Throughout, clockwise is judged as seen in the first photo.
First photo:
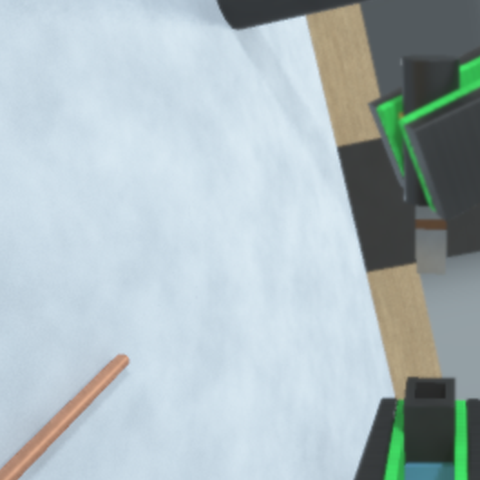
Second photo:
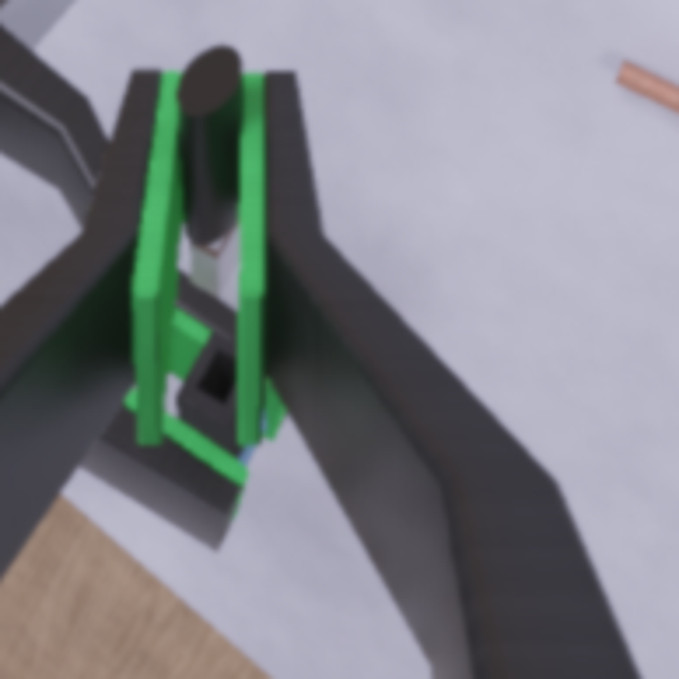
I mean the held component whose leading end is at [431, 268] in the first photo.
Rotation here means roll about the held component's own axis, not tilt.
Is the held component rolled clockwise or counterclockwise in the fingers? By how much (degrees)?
28° clockwise
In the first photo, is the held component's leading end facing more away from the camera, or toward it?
away
